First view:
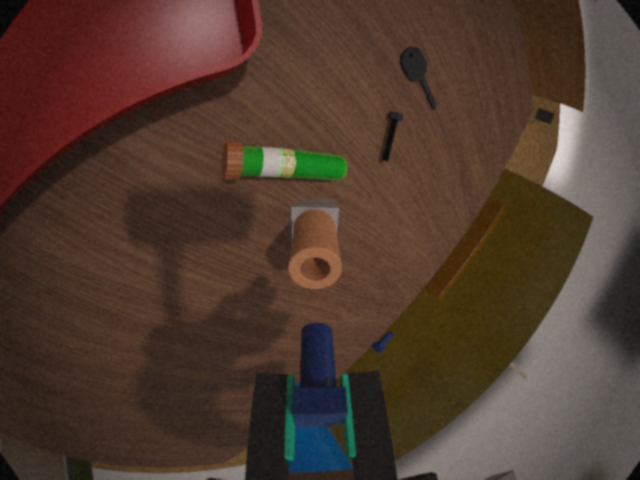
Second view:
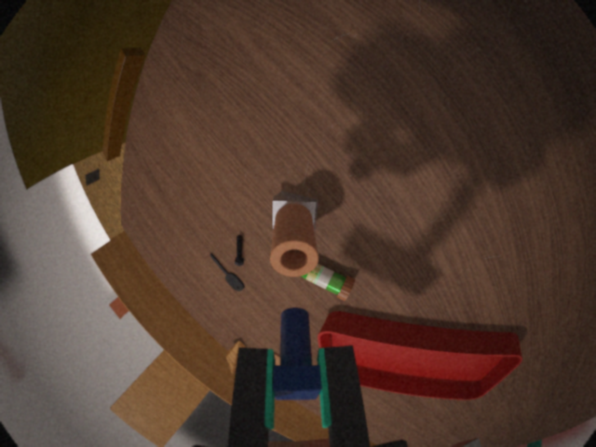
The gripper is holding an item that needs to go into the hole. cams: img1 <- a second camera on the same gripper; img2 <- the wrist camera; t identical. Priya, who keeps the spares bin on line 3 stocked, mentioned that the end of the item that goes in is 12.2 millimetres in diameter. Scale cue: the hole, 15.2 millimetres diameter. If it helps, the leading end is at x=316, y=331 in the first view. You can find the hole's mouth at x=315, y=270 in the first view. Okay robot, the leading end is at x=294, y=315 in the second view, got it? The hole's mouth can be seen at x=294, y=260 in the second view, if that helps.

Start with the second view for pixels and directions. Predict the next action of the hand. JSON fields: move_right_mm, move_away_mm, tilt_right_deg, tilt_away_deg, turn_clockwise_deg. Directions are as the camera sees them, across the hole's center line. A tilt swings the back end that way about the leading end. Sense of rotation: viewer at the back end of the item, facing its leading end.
{"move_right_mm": 0.2, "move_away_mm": 0.7, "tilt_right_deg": 0, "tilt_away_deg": 0, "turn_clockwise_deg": 0}
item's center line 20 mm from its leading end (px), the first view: x=317, y=378
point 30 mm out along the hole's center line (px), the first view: x=315, y=317
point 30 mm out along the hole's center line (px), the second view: x=295, y=303
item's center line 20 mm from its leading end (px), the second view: x=295, y=357
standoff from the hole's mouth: 36.9 mm
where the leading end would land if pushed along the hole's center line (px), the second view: x=293, y=259
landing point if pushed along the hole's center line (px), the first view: x=315, y=271
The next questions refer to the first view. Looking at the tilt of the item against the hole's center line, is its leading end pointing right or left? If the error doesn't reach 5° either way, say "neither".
neither
